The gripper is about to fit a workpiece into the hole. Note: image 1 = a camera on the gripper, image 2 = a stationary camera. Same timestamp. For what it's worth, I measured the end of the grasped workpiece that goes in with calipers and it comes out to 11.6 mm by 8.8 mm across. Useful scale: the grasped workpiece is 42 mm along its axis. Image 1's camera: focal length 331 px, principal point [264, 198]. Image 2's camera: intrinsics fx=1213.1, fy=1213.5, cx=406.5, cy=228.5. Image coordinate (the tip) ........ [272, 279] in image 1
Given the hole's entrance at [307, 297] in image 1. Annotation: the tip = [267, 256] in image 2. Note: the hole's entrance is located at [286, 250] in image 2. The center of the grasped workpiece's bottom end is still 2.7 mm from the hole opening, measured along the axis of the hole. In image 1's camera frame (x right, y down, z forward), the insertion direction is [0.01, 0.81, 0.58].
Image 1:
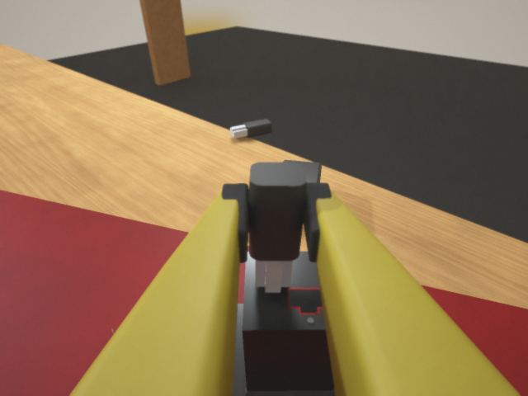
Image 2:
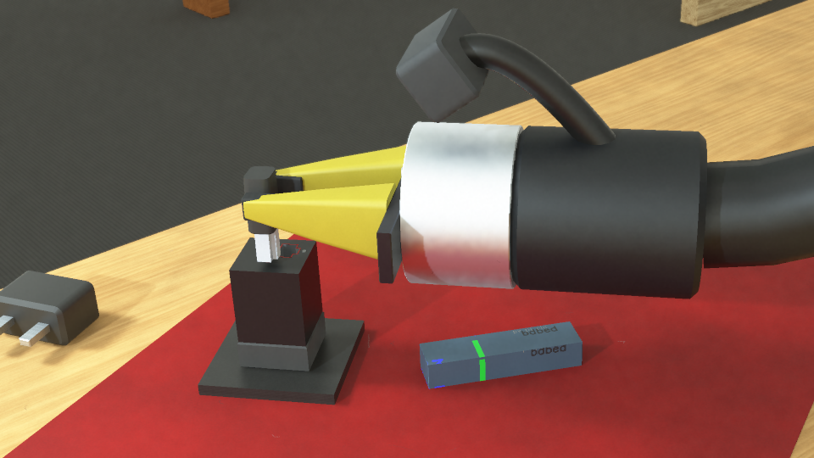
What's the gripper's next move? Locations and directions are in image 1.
Move the workpiece 12 mm to the right and 4 mm toward the viewer. Then push it straight in.
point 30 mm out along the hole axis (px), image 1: [315, 229]
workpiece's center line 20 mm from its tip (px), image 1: [274, 235]
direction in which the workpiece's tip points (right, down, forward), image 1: [-0.02, 0.81, 0.59]
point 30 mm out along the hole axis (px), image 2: [280, 193]
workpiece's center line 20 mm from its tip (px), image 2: [263, 217]
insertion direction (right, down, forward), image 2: [0.05, 0.89, 0.46]
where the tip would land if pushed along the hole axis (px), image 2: [268, 261]
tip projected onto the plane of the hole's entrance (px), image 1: [272, 284]
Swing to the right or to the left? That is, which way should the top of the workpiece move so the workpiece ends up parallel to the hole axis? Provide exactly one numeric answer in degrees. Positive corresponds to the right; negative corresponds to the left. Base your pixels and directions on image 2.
-1
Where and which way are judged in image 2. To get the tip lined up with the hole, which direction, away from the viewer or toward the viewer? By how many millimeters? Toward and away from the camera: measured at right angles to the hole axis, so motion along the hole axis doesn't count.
9 mm away
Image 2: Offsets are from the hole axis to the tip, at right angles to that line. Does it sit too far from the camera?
No.
